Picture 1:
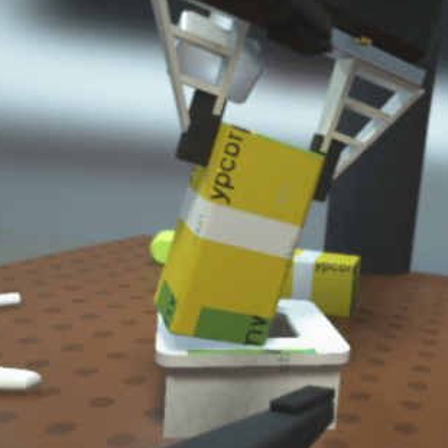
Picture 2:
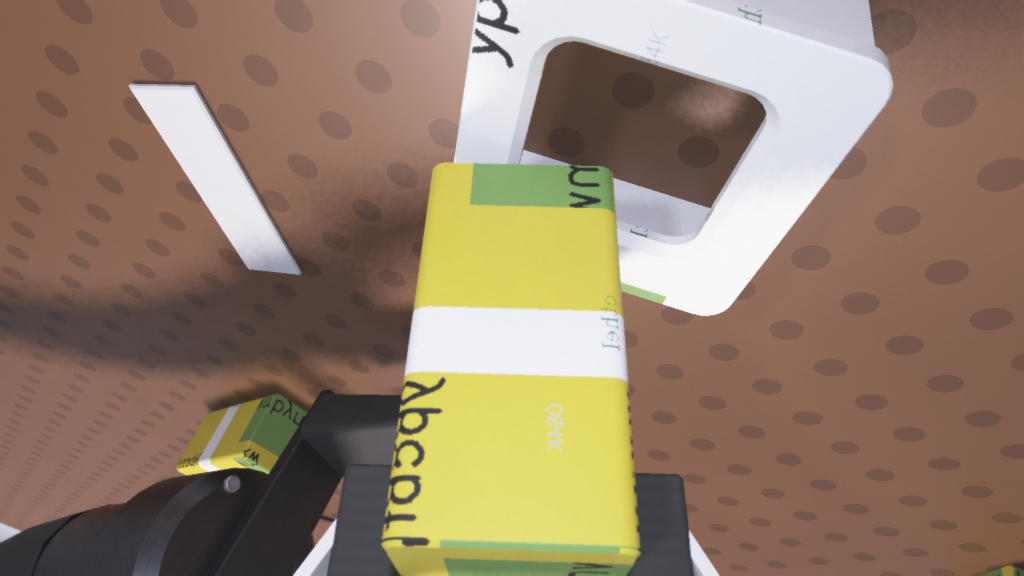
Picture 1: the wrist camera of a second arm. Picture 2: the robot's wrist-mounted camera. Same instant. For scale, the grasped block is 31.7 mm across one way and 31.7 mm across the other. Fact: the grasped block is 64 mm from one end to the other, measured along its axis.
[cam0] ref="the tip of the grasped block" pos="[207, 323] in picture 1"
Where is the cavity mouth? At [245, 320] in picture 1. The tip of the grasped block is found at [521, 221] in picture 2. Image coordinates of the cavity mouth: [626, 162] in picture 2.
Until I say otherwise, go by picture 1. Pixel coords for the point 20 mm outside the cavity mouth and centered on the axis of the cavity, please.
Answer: [249, 267]
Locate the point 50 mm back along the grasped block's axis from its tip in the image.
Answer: [253, 178]
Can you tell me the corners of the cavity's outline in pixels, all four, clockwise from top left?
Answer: [191, 306], [286, 307], [305, 336], [195, 336]
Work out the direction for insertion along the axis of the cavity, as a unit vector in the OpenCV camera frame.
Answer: [-0.10, 0.98, 0.15]
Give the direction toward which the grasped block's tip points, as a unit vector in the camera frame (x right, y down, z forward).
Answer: [-0.32, 0.94, 0.10]
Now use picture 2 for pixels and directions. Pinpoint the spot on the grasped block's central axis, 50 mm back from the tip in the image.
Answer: [513, 478]
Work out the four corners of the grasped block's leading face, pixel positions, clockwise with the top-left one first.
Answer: [434, 162], [611, 166], [593, 270], [447, 266]
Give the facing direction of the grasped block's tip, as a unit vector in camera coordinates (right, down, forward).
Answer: [0.03, -0.82, 0.57]
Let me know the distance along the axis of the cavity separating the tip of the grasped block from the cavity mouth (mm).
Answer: 4 mm
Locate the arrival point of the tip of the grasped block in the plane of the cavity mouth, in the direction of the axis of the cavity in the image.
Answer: [526, 206]
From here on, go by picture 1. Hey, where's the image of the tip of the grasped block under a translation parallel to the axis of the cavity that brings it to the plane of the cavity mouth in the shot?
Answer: [207, 335]
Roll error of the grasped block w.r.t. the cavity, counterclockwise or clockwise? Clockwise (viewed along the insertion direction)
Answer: counterclockwise
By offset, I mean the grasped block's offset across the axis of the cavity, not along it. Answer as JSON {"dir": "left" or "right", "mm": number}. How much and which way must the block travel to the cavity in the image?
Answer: {"dir": "right", "mm": 13}
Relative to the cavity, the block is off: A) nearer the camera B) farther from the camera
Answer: A
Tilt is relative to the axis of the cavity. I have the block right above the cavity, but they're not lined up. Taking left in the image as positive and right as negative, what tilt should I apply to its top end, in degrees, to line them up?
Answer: 13°
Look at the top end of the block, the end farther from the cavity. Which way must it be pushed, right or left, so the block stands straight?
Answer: Left
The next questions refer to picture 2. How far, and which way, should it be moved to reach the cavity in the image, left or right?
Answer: 15 mm right
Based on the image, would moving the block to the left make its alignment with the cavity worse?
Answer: Yes
